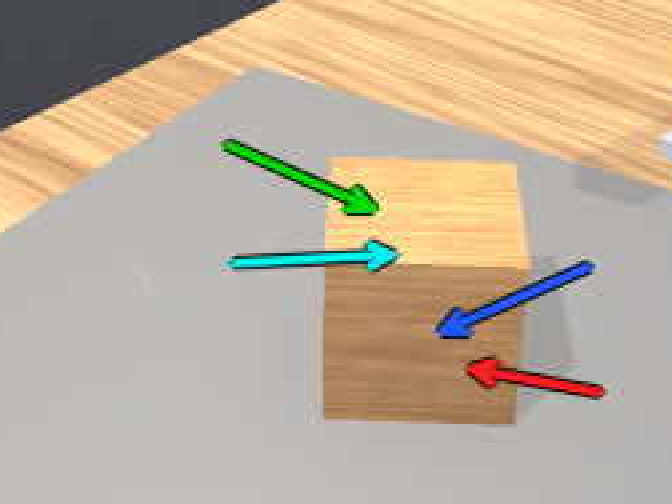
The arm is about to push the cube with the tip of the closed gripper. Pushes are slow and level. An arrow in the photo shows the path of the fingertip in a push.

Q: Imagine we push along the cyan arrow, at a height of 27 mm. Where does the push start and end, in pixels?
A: From (235, 262) to (391, 254)

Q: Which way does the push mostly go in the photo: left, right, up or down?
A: right

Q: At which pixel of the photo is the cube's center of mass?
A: (420, 288)

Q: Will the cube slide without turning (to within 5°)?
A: No
